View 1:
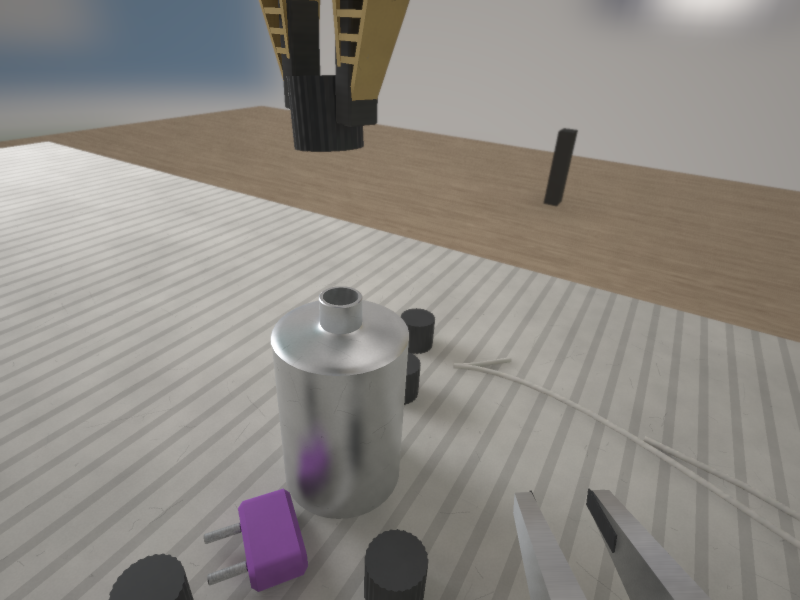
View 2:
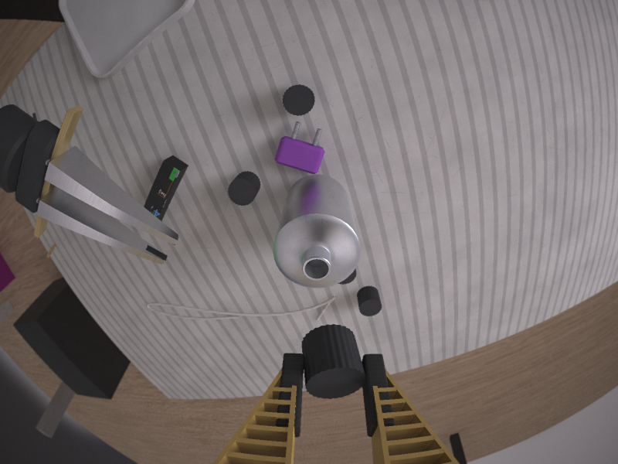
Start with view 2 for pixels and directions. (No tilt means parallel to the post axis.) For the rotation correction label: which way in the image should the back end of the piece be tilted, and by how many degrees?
Left, 7°

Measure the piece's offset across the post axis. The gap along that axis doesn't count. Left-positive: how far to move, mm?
5.9 mm

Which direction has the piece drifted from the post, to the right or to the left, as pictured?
It has drifted to the right.

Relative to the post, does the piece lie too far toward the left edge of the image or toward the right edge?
It lies too far toward the right edge.
